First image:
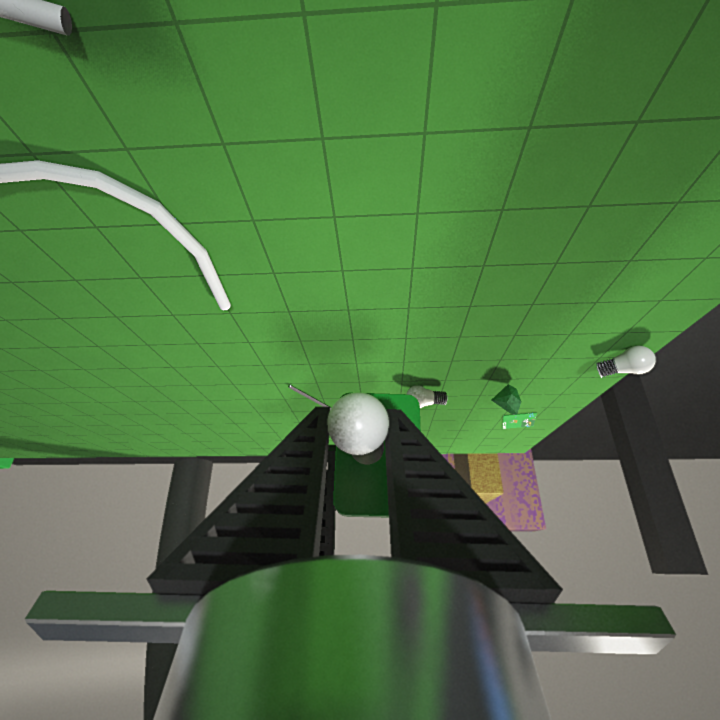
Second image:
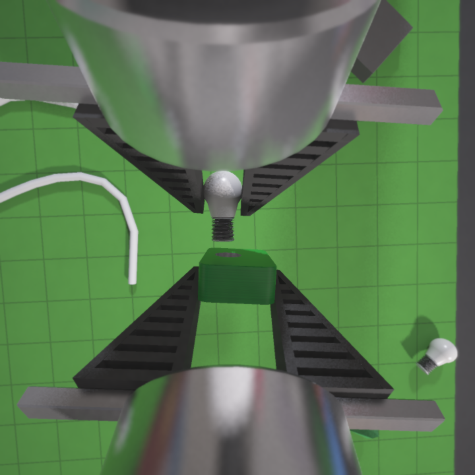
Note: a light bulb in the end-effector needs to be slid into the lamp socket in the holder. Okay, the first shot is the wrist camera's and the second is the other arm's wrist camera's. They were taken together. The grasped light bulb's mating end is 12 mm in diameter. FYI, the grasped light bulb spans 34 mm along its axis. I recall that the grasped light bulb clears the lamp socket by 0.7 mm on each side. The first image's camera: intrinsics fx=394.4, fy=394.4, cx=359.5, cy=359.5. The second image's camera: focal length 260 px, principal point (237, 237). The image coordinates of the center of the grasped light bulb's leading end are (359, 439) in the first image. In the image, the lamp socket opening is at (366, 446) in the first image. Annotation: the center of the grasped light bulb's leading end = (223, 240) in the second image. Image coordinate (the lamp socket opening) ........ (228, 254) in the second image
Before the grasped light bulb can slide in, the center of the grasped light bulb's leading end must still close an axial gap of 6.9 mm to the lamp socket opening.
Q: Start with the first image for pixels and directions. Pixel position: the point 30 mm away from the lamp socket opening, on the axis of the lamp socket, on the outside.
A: (370, 428)

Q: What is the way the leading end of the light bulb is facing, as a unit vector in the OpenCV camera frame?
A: [0.02, 0.40, 0.92]

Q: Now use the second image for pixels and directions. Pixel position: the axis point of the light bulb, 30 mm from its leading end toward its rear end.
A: (222, 179)

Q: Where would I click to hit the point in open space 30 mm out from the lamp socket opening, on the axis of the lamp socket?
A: (230, 194)

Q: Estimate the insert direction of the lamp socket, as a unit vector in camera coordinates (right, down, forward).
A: [-0.05, 0.99, 0.11]

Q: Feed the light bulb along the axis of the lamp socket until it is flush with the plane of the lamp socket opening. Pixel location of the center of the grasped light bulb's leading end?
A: (222, 254)

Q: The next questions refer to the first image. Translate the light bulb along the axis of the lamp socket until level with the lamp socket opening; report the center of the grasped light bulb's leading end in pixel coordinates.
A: (359, 443)

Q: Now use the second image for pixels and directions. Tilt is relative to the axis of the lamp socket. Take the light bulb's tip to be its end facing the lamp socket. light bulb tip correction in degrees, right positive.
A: -3

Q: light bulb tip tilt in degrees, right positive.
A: 3

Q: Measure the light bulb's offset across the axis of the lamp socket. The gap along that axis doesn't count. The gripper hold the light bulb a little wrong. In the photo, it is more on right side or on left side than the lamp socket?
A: Left side

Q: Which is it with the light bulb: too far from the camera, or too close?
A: Too far from the camera, 1.3 mm.

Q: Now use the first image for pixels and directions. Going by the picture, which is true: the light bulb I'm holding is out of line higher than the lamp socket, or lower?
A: higher

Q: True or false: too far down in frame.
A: False
